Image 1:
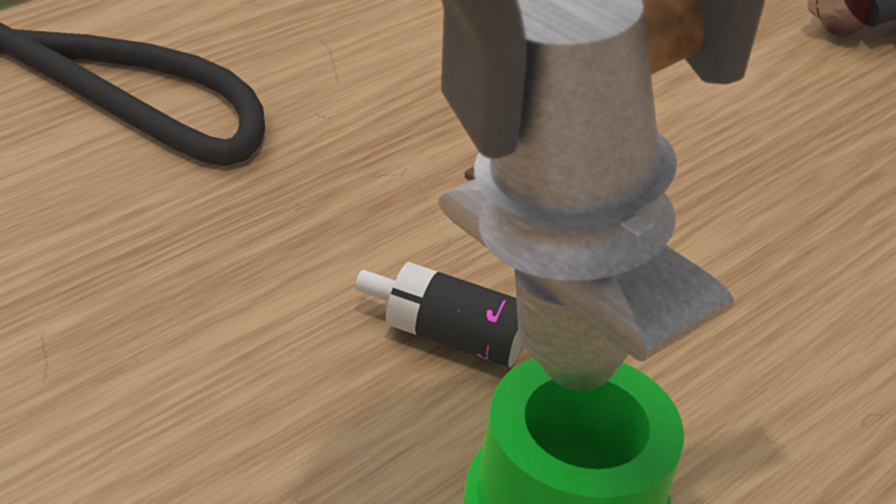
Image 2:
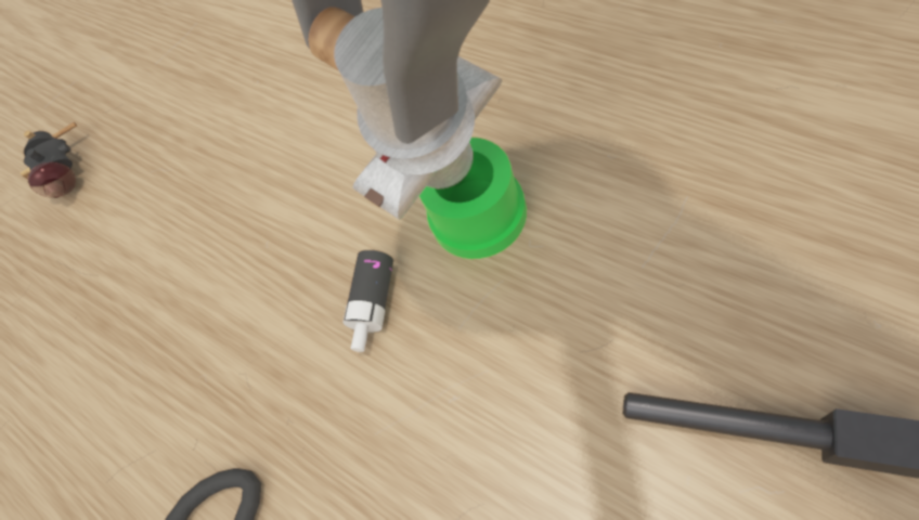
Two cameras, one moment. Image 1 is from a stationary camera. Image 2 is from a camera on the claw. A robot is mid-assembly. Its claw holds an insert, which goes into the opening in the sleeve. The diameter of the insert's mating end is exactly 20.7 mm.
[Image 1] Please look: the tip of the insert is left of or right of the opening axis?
left
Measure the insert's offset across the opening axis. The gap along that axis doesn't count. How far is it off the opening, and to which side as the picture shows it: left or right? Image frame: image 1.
3 mm to the left
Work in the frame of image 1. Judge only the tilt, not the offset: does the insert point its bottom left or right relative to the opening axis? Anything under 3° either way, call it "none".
right
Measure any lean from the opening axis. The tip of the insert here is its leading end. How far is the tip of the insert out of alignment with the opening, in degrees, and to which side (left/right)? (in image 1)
11 degrees, right
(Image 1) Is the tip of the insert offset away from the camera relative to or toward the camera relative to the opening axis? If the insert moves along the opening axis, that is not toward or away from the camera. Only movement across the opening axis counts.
away
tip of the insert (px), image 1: (580, 365)
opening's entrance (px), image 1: (587, 420)
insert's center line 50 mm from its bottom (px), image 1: (573, 120)
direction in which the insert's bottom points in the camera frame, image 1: [0.08, 0.79, 0.61]
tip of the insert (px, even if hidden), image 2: (447, 169)
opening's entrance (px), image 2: (463, 176)
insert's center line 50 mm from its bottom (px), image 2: (401, 90)
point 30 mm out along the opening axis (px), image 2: (441, 121)
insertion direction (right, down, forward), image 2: [0.23, 0.44, 0.87]
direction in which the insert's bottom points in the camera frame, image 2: [0.22, 0.27, 0.94]
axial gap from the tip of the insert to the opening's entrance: 10 mm
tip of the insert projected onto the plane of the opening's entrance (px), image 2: (454, 185)
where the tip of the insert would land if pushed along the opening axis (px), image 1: (572, 403)
